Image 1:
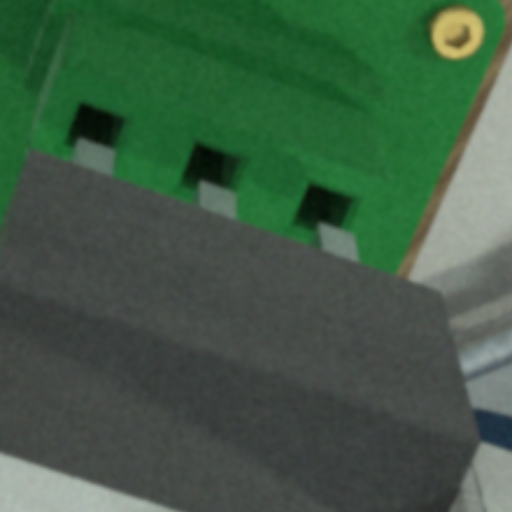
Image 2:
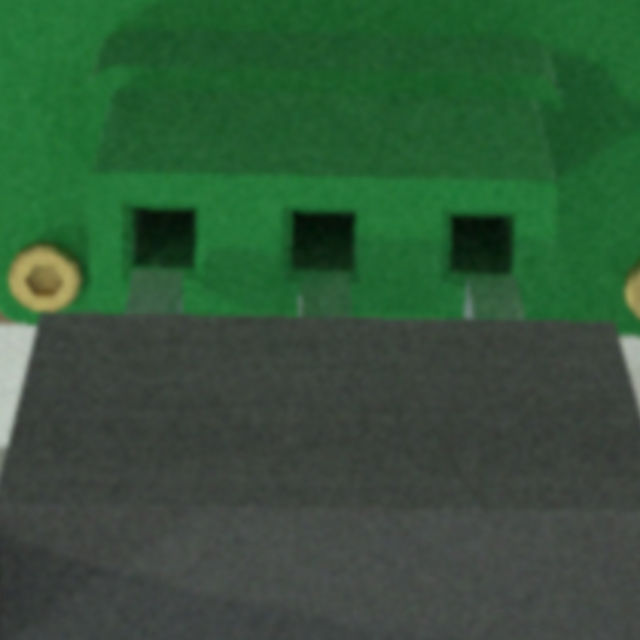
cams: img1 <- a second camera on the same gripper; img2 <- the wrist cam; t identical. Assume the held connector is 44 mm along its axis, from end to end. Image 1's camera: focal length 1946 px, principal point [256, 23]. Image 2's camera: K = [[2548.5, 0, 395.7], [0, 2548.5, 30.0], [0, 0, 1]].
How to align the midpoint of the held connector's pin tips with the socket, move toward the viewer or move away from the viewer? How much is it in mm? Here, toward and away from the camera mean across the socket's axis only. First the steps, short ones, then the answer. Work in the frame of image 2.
Image 2: tip at [324, 296], socket at [323, 244]
Image 1: tip at [211, 203], socket at [209, 174]
Let g be the gap along the axis, d the offset away from image 2's camera, and s the offset to the right in image 2
s ≈ 0.1 mm
In image 2 it looks 3.7 mm out along the axis: 0.38 g + 0.93 d = 3.7
In image 1 it looks 2.7 mm out along the axis: 0.37 g - 0.87 d - 0.32 s = 2.7
Solving: g = 8.5 mm, d = 0.5 mm
Answer: Toward, 0.5 mm
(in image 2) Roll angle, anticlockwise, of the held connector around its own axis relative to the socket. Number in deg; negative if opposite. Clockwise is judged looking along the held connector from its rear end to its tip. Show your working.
Across its tip, its midline runs from [132, 292] to [515, 299]
Matched to the socket, that would run from [132, 292] to [515, 299]
So it's rolled about 0°
Answer: 0
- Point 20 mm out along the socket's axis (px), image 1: [210, 258]
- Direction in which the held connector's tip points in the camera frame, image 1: [-0.02, -0.30, 0.96]
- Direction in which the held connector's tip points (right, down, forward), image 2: [-0.03, -0.30, 0.95]
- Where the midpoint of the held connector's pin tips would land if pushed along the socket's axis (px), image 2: [324, 251]
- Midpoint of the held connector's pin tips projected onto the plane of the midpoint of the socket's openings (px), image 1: [210, 169]
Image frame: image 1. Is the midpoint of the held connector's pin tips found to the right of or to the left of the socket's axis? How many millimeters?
Right, 0.1 mm
